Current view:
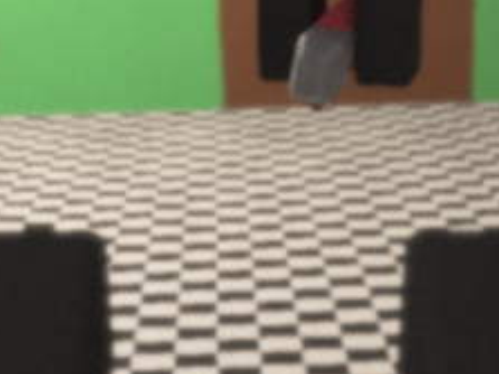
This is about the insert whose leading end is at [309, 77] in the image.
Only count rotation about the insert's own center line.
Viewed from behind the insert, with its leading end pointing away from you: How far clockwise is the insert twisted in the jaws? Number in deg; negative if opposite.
-11
